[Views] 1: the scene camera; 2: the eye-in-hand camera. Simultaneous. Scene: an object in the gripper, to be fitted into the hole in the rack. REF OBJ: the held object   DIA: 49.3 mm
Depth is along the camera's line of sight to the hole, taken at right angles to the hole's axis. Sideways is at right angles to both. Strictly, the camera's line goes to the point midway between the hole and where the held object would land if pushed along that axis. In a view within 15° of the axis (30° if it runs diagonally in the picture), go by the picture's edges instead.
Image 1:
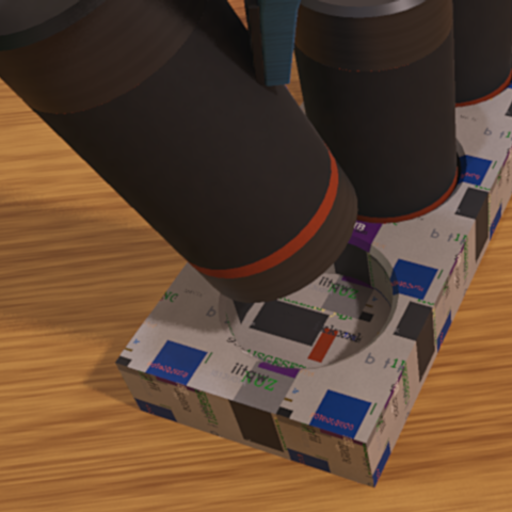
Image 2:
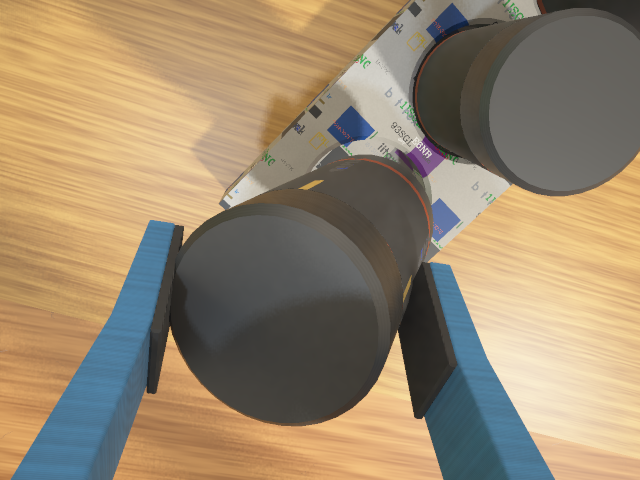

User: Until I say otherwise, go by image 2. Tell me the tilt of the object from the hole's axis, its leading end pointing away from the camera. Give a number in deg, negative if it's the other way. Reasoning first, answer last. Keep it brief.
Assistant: Leading end at (365, 221)
50 mm back along its center line: (330, 258)
If it were straight, that would be at (388, 267)
The difference has a component of 30.4 px towards the camera
At about 3.31 px/mm, that's 30.4 / 3.31 = 9.2 mm
Its rear end leans asin(9.2 / 50) = 11° that way, so its leading end points away from the camera
Final answer: 11
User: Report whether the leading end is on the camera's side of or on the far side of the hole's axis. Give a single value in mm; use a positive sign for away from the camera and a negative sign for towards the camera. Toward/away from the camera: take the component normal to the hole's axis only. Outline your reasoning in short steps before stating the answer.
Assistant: Image 2: leading end at (365, 221), hole at (365, 203)
Image 1: leading end at (282, 233), hole at (308, 295)
Let g be the gap along the axis, d the offset away from image 2's camera, and s the offset to the right in image 2
s ≈ -2.7 mm
In image 2 it looks 5.8 mm out along the axis: 0.26 g + 0.96 d + 0.02 s = 5.8
In image 1 it looks 19.2 mm out along the axis: 0.65 g - 0.61 d + 0.45 s = 19.2
Solving: g = 29.6 mm, d = -1.9 mm
Final answer: -1.9
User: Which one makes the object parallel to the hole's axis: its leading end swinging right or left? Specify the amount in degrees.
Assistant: left, 16°
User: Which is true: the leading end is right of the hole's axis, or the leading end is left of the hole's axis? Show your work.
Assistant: Leading end at (365, 221), hole at (365, 203)
Gap along the axis ≈ 29.6 mm
Pushed straight in, it lands at (357, 202)
Its miss has a component of 6.6 px left
Scale that way ≈ 2.4 px/mm
Offset = 6.6 / 2.4 = 2.8 mm
Final answer: left
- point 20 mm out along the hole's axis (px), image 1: (299, 253)
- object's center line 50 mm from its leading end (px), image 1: (184, 116)
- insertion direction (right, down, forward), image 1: [0.02, 0.61, 0.79]
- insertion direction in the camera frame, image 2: [-0.05, -0.29, 0.95]
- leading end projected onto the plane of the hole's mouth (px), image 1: (298, 298)
